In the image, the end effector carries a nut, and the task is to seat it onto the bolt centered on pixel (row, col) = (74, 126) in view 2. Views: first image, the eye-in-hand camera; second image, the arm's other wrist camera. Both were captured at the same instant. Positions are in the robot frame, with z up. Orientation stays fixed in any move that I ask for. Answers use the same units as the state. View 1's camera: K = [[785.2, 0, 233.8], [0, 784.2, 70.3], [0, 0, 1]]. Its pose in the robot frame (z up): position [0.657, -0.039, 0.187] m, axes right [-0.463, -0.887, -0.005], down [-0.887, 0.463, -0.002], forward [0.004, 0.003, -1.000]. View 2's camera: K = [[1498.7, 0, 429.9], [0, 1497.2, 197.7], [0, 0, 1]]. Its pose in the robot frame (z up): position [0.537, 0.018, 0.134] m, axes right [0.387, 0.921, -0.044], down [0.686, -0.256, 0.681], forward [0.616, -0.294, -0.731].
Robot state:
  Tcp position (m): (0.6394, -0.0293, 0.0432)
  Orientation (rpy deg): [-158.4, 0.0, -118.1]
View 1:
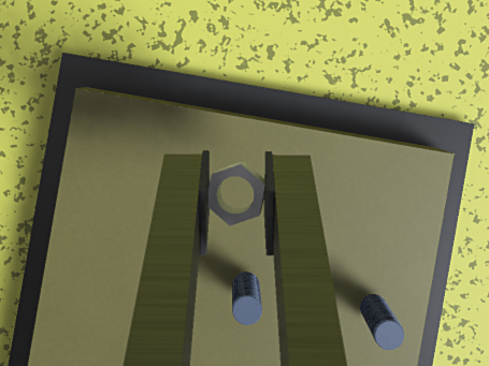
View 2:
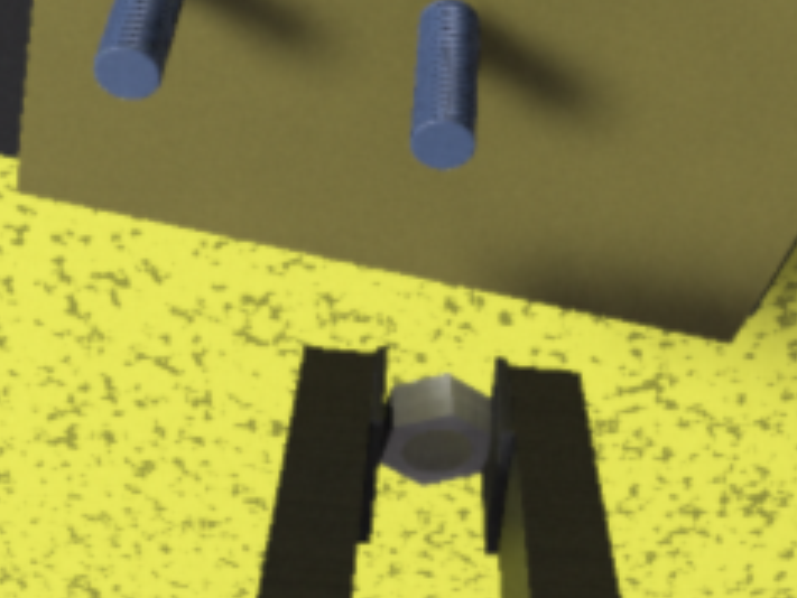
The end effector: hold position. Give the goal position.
(0.6394, -0.0293, 0.0432)
